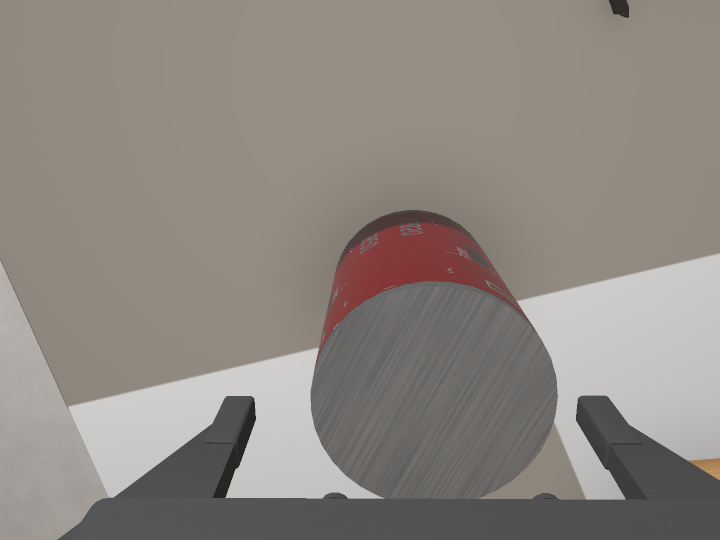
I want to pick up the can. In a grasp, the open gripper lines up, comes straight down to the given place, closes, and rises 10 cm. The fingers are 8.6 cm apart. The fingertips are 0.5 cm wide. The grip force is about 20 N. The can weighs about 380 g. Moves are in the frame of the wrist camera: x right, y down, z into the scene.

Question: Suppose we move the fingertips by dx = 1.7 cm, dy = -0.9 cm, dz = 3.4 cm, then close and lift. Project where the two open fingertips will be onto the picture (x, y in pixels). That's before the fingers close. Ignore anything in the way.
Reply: [325, 355] and [589, 354]

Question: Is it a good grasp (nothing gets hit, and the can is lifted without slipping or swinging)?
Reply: No
